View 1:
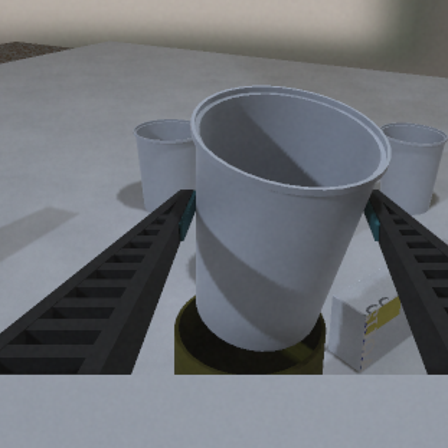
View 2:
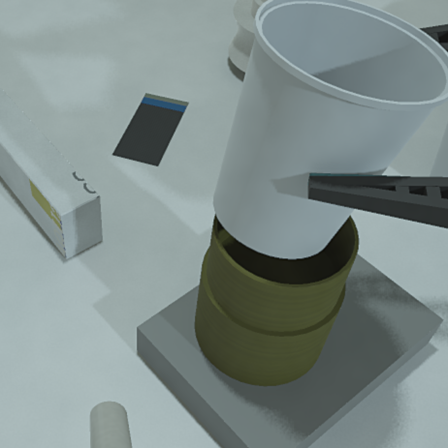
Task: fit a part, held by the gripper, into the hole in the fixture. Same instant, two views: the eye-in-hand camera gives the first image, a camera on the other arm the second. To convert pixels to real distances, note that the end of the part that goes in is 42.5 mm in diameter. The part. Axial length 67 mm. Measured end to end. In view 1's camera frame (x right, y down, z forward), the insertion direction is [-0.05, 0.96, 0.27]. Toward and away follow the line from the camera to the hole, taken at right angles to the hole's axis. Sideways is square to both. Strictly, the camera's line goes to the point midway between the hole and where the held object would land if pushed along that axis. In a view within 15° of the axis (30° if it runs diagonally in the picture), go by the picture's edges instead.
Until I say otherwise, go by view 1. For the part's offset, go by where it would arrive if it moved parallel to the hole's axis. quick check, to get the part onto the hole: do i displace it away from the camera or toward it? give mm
toward the camera, 5 mm

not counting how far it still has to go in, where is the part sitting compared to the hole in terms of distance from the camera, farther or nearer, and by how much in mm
farther, 5 mm

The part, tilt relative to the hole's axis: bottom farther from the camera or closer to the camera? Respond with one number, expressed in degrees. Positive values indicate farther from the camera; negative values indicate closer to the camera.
11

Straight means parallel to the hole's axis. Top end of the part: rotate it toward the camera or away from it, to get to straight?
Away

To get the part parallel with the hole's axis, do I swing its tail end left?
Yes

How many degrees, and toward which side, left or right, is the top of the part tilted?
7 degrees, right
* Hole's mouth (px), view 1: (250, 322)
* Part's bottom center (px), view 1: (257, 298)
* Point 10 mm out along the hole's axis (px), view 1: (251, 296)
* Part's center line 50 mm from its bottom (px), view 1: (282, 179)
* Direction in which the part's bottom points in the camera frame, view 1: [-0.16, 0.88, 0.45]
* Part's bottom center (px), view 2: (271, 213)
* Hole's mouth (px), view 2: (285, 229)
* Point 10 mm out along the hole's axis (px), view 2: (290, 210)
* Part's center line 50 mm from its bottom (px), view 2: (330, 95)
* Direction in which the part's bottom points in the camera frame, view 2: [-0.16, 0.69, 0.71]
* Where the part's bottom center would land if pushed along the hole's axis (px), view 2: (269, 223)
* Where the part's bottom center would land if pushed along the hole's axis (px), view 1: (257, 312)
